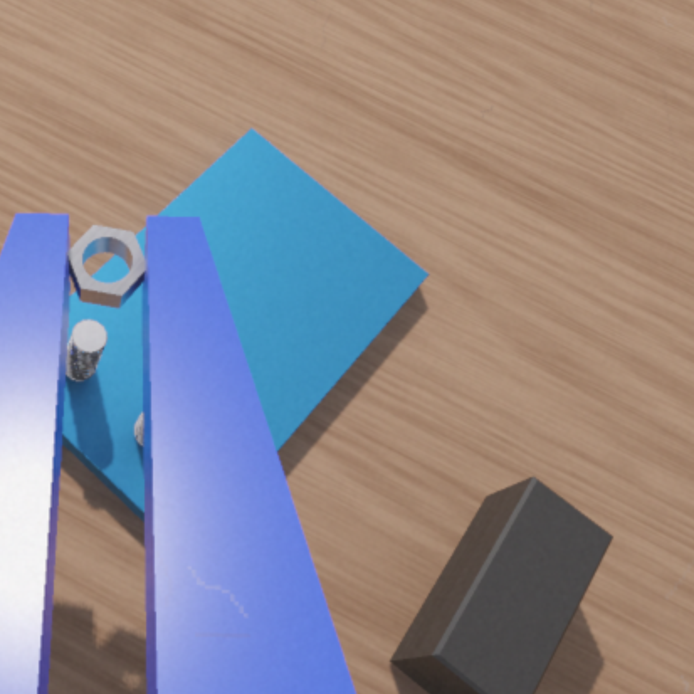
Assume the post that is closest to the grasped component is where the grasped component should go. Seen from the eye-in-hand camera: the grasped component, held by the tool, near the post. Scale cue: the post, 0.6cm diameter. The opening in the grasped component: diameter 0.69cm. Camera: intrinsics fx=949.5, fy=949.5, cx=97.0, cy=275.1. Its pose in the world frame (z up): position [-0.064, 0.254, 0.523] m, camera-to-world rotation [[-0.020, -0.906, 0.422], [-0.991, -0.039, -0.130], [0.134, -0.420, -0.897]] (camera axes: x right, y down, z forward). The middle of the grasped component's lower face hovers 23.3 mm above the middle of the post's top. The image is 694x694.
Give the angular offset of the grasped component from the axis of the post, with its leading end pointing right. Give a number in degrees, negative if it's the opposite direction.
+4
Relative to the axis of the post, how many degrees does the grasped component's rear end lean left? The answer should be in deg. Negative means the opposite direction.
+4
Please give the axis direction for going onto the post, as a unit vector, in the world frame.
[0.00, 0.00, -1.00]
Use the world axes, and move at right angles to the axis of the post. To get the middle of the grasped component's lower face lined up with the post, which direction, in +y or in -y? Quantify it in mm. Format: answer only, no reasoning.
-y, 1 mm
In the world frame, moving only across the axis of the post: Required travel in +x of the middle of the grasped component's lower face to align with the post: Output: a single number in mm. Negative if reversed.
0
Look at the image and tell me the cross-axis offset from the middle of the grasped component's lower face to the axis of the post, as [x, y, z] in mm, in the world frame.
[-0.1, -0.7, 0.0]
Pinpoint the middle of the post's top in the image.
(89, 335)
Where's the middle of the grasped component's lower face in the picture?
(105, 274)
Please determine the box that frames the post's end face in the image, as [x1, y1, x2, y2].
[72, 319, 107, 352]
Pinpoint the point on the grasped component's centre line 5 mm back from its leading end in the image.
(107, 259)
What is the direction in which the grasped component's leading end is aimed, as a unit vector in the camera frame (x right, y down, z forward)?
[-0.05, 0.40, 0.92]
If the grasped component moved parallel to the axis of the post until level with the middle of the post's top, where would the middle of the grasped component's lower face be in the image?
(85, 335)
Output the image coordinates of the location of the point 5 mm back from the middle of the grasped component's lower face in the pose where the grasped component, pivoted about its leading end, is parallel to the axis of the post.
(110, 259)
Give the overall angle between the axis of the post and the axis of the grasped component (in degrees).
5°
